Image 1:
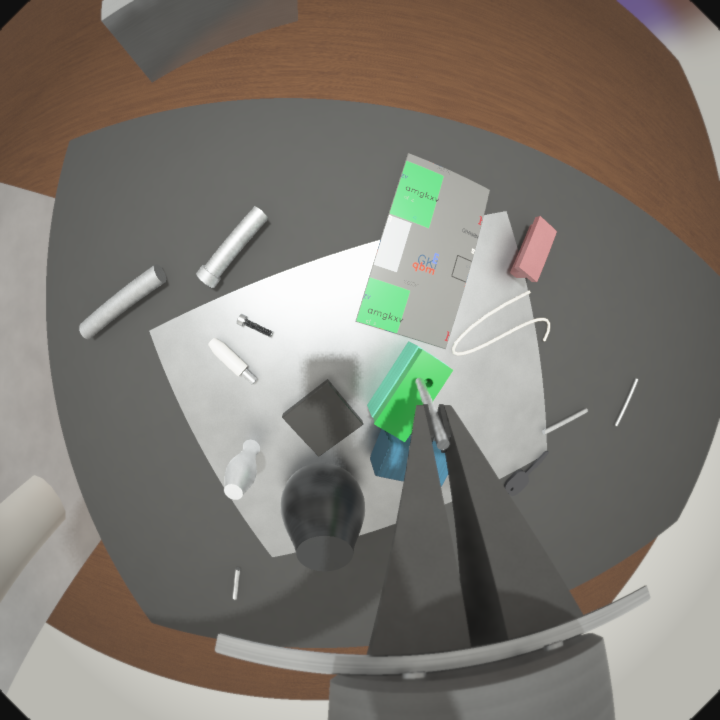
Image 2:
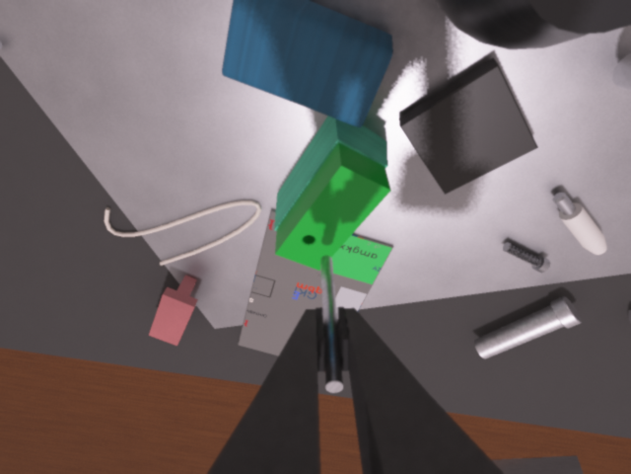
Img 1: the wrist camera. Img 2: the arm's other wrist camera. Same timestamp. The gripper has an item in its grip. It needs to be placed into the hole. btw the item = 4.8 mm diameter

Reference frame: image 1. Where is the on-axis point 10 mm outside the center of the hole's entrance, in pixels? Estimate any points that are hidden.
(432, 386)

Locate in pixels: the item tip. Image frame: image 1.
(419, 381)

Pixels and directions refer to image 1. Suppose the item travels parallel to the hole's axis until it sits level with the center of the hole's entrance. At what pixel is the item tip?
(417, 378)

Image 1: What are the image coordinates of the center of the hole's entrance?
(428, 383)

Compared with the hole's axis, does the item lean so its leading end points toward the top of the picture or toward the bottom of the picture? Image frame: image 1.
up

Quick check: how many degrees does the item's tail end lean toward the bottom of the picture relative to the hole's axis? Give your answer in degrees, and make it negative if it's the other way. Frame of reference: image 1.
+13

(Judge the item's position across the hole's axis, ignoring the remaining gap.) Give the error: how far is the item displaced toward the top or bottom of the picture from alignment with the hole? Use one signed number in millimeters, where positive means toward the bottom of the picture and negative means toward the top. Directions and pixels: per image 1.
-2.6 mm

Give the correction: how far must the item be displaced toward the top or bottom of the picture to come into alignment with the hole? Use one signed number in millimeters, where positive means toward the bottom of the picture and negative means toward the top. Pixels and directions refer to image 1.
+2.6 mm

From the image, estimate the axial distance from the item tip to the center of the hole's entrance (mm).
8.9 mm

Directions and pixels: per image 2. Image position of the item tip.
(326, 260)

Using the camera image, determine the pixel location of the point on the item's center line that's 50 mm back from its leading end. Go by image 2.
(332, 359)

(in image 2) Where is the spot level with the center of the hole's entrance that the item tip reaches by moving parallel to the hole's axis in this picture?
(325, 244)

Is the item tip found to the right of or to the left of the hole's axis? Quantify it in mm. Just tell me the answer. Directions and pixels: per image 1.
left, 6.9 mm

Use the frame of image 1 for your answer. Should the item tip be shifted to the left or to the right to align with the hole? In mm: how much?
right, 6.9 mm

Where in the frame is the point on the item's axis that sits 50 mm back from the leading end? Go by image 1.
(438, 430)

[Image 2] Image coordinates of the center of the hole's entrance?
(308, 240)

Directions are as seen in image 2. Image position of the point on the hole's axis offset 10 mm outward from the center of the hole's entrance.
(309, 258)
